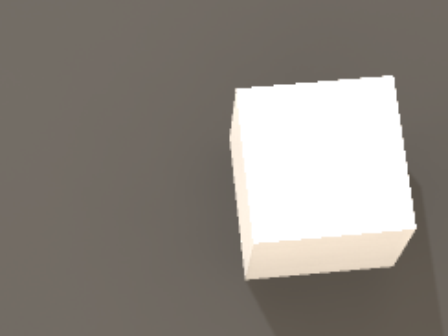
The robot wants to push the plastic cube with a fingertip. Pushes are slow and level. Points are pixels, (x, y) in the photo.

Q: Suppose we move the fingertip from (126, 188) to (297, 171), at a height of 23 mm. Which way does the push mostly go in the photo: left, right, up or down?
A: right

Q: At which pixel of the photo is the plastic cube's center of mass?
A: (317, 180)

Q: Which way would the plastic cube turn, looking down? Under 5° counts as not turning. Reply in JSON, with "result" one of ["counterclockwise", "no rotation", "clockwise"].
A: {"result": "no rotation"}
